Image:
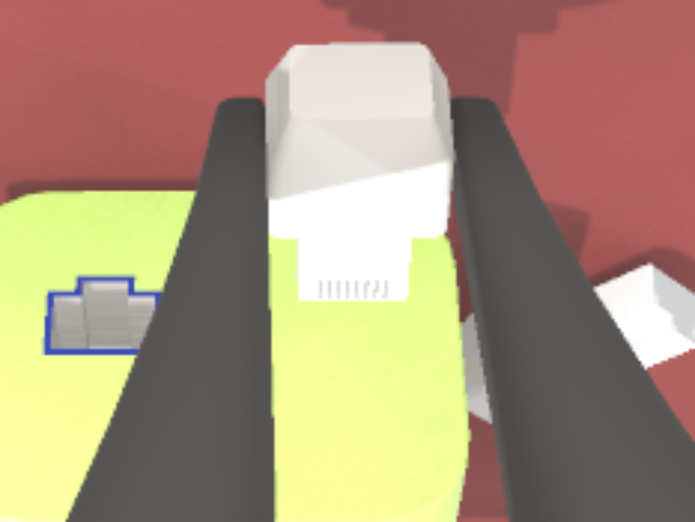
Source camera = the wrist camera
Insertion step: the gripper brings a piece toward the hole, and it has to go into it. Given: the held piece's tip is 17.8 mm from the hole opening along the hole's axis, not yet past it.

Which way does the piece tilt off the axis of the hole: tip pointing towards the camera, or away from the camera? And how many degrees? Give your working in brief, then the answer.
Tip at (350, 275)
30 mm back along its center line: (359, 97)
If it were straight, that would be at (363, 107)
The difference has a component of 10.8 px away from the camera
At about 8.22 px/mm, that's 10.8 / 8.22 = 1.3 mm
Its tail end leans asin(1.3 / 30) = 2° that way, so its tip points towards the camera
Answer: towards, 2°
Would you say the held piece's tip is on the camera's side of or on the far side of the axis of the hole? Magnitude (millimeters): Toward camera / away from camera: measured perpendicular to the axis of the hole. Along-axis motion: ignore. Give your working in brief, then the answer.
Tip at (350, 275), hole at (103, 323)
Gap along the axis ≈ 17.8 mm
Pushed straight in, it lands at (344, 358)
Its miss has a component of 40.0 px towards the camera
Scale that way ≈ 7.49 px/mm
Offset = 40.0 / 7.49 = 5.3 mm
Answer: camera's side, 5.3 mm
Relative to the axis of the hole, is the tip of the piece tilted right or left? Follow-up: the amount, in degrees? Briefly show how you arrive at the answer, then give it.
Tip at (350, 275)
30 mm back along its center line: (359, 97)
If it were straight, that would be at (363, 107)
The difference has a component of 3.4 px left
At about 10.31 px/mm, that's 3.4 / 10.31 = 0.3 mm
Its tail end leans asin(0.3 / 30) = 1° that way, so its tip points right
Answer: right, 1°
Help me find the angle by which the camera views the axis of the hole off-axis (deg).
31°
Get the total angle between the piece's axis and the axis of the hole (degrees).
3°
